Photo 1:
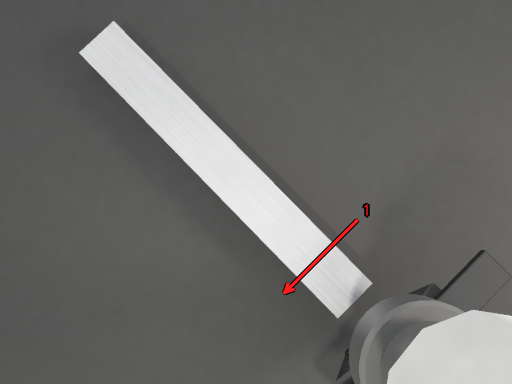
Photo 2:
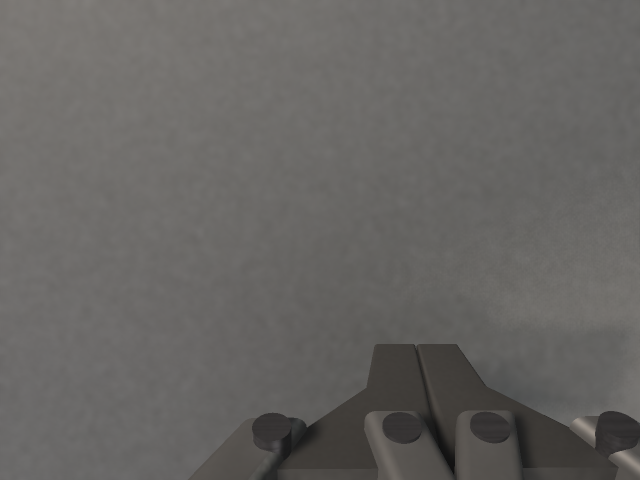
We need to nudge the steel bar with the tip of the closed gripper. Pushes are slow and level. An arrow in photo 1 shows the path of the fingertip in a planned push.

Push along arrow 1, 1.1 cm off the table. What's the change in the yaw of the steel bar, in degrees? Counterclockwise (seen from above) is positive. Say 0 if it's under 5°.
-24
